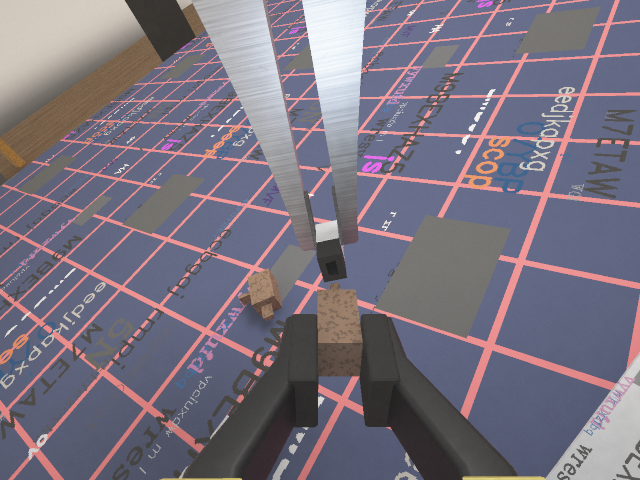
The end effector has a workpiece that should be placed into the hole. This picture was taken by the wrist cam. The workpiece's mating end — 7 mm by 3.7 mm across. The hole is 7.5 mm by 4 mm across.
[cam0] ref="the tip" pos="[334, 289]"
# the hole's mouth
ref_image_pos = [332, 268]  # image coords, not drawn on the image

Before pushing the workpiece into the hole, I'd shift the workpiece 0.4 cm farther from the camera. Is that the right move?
Not yet. That move goes the wrong way. Swing the workpiece's rear end 3° farther from the camera, pivoting on its tip. Turn it 14° counterclockwise, as seen from its rear end. Shift the workpiece 0.4 cm closer to the camera. Then slide it straight in.
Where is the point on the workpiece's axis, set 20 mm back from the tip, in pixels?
[337, 327]
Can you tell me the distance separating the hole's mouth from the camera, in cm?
16.0 cm
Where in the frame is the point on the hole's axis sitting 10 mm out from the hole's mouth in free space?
[333, 285]
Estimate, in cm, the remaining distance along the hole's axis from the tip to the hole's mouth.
0.8 cm
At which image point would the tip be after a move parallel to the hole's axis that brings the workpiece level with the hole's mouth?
[333, 275]
